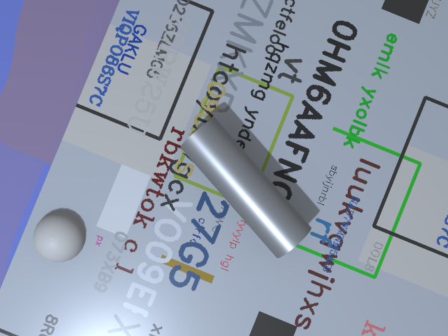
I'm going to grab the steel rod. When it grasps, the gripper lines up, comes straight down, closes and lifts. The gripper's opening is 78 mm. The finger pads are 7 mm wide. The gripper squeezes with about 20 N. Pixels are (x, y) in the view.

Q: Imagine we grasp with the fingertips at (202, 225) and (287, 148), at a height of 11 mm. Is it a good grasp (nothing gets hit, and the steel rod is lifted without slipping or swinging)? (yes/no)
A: yes
